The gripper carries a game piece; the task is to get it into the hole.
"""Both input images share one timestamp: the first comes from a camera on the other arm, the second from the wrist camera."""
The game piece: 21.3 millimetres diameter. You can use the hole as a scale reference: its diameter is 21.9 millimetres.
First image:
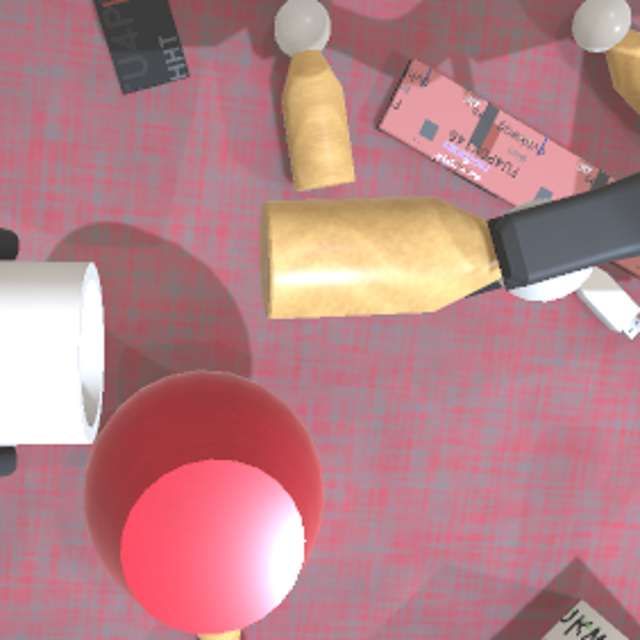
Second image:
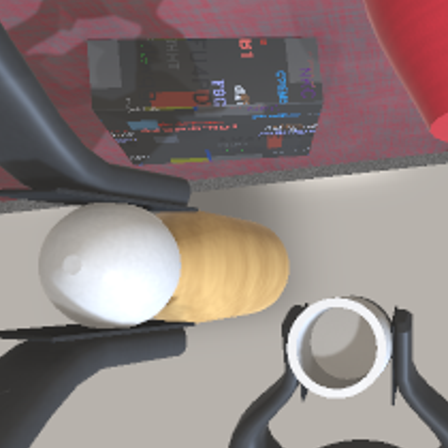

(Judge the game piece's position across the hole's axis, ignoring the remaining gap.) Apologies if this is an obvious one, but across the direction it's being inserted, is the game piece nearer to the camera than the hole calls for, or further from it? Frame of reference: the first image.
further
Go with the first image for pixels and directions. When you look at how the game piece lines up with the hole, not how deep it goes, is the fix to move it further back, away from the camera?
No
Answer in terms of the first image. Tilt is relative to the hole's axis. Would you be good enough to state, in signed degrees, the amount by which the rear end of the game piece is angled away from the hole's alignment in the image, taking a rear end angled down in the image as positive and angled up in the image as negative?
-3°
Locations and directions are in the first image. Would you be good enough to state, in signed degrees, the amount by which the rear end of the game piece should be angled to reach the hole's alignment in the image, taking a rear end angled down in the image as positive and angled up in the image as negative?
+3°
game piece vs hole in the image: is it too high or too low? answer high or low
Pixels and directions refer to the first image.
high
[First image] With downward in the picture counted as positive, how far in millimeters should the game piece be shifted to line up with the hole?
+15.4 mm
